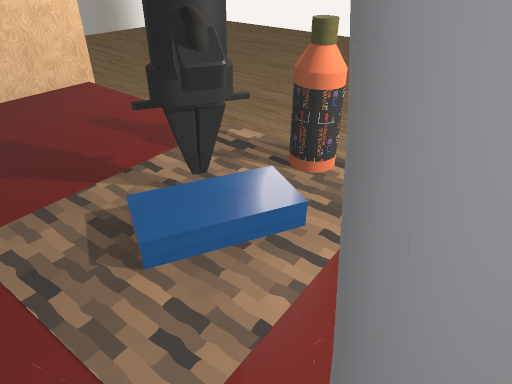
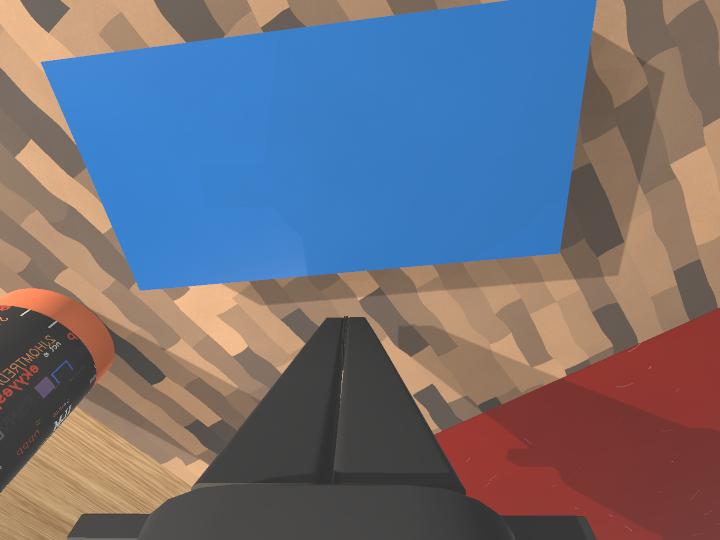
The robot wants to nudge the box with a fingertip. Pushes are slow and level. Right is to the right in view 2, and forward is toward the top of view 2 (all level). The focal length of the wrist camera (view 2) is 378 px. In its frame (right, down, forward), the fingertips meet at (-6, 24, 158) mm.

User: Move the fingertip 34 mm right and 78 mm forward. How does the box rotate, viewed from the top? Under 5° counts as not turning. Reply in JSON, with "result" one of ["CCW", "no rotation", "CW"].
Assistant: {"result": "CCW"}
